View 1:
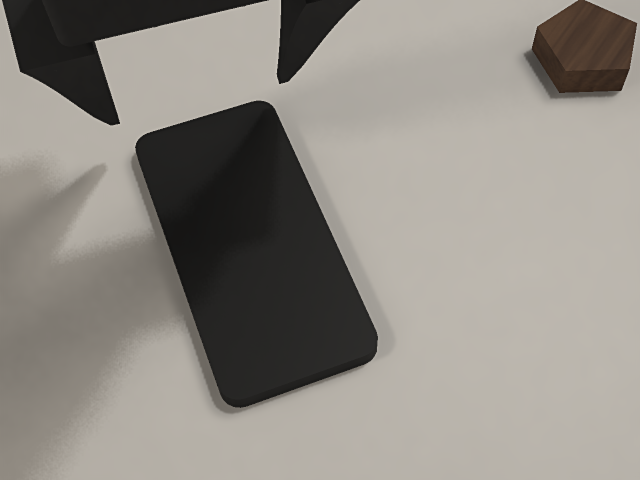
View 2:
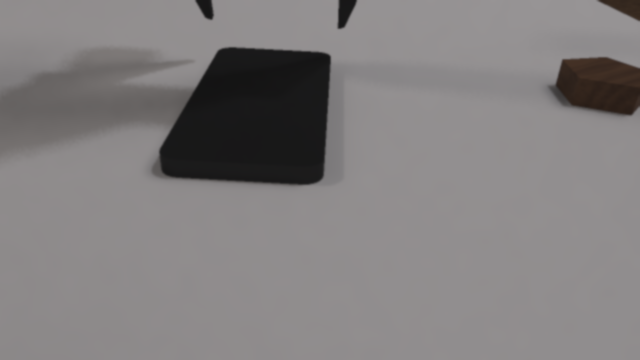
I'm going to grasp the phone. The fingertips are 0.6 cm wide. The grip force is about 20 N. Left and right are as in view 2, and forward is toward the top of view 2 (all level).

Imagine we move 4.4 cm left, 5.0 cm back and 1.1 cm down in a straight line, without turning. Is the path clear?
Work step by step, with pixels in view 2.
Path of the gripper's tip: [275, 22] to [195, 61]
Height above the table: 3.0 cm to 1.8 cm
Nothing is in the way.
Answer: Yes
